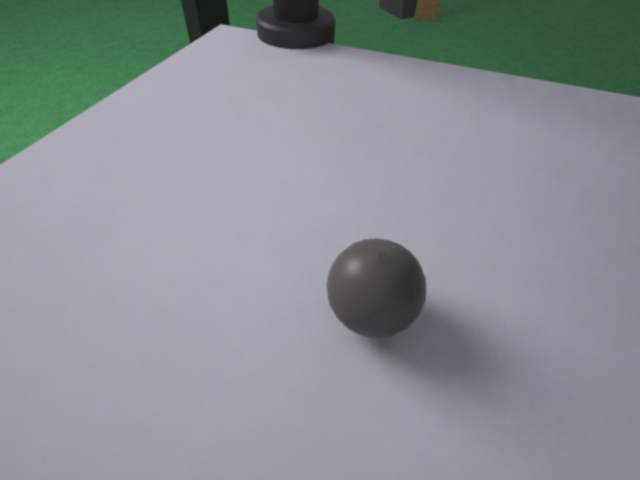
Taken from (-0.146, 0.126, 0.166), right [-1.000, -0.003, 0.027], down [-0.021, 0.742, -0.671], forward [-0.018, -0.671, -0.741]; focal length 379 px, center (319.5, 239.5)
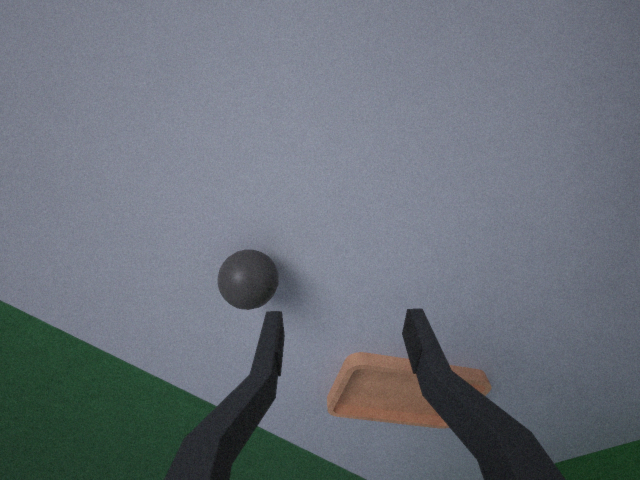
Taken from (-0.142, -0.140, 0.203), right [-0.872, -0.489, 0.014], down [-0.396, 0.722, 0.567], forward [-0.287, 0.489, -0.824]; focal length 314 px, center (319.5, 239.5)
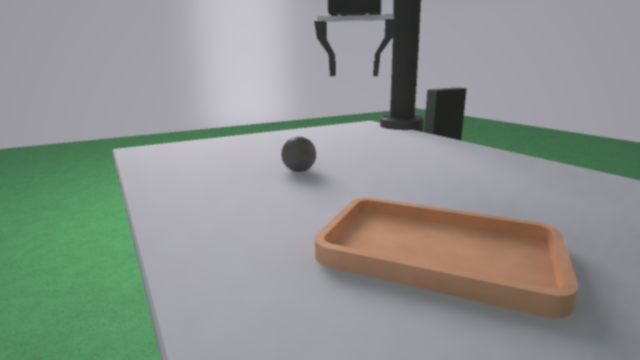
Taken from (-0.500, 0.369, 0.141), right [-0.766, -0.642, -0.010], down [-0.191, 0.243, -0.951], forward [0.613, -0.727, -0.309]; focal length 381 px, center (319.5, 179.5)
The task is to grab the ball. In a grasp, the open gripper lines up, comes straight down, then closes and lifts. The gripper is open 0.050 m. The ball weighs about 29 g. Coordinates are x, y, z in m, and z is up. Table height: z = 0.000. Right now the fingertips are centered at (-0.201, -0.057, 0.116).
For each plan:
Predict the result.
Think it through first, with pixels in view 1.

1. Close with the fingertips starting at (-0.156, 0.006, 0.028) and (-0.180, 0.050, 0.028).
Open fingertips: (334, 248) and (395, 331)
Their height above the table: 0.028 m
Way in: clear.
The fingers overlap it by 0.018 m from their tips.
Width at the pads: 0.043 m
Once gripped, the pads press on it about 10° from head-on.
Weight: about 29 g
Center of mass: (375, 287), 0.008 m horizontally from the middle of where it's gripped
The pads can hold that.
Answer: It's held firmly, and lifts cleanly.
